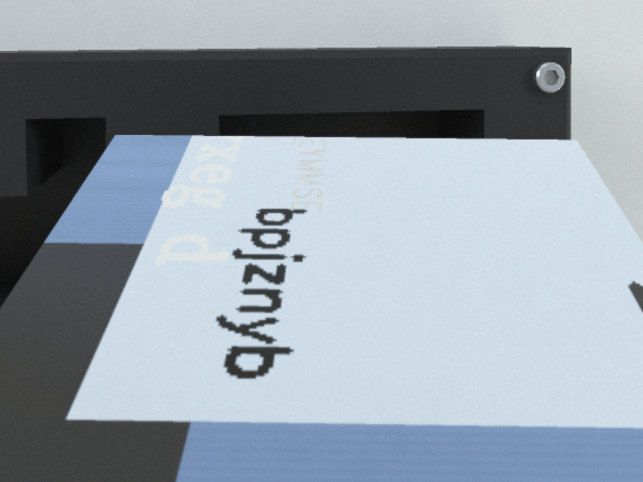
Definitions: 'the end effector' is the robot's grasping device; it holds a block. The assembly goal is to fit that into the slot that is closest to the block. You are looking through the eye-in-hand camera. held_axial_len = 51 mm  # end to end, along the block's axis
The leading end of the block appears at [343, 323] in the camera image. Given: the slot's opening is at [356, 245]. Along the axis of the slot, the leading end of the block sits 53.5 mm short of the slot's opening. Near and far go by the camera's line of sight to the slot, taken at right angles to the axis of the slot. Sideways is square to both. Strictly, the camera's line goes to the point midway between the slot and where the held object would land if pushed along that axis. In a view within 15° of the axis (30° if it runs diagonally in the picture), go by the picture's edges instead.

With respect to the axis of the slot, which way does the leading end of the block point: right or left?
Right
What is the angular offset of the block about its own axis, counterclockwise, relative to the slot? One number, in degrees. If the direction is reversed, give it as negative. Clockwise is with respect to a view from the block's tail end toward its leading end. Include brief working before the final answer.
Across its leading end, its midline runs from [136, 320] to [551, 326]
Matched to the slot, that would run from [136, 319] to [550, 327]
So it's rolled about 1° counterclockwise
Answer: 1
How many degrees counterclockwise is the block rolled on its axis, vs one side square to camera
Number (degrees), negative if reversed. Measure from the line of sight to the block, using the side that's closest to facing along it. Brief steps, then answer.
Across its leading end, its midline runs from [136, 320] to [551, 326]
Square to the camera, that would run from [136, 320] to [551, 326]
So it's rolled about 0°
Answer: 0
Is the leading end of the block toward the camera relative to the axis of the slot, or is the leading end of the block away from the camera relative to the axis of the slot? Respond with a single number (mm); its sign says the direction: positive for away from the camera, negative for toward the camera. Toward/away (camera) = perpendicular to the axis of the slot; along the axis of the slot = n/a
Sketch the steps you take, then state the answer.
Leading end at [343, 323], slot at [356, 245]
Gap along the axis ≈ 53.5 mm
Pushed straight in, it lands at [295, 213]
Its miss has a component of 58.3 px toward the camera
Scale that way ≈ 5.36 px/mm
Offset = 58.3 / 5.36 = 10.9 mm
Answer: -10.9
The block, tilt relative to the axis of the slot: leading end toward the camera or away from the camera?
Toward
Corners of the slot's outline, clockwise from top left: [219, 115], [484, 109], [483, 366], [223, 386]
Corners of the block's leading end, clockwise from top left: [116, 133], [575, 138], [530, 480], [153, 474]
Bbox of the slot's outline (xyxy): [219, 109, 484, 386]
